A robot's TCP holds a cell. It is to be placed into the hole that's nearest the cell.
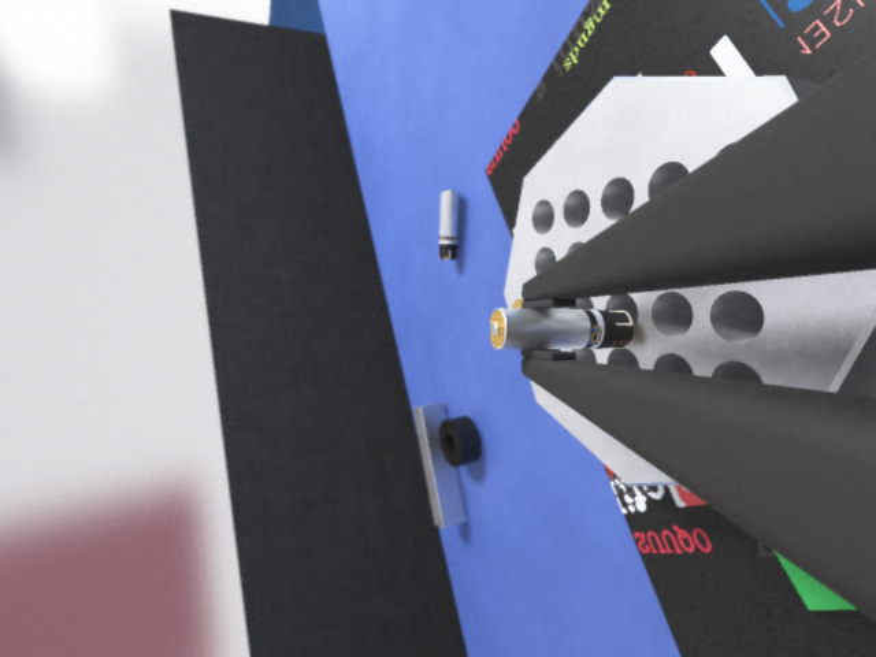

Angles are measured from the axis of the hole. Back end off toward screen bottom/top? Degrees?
Toward screen top, 8°
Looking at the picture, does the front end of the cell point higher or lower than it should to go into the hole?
lower
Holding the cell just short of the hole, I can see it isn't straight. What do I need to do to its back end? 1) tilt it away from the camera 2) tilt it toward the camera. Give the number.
2
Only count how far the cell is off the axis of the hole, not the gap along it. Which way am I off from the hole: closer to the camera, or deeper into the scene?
Closer to the camera.
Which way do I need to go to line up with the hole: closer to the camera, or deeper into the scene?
Deeper into the scene.
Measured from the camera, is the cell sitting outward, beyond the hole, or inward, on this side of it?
Inward
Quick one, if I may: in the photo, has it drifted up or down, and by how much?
Down, 6.2 mm
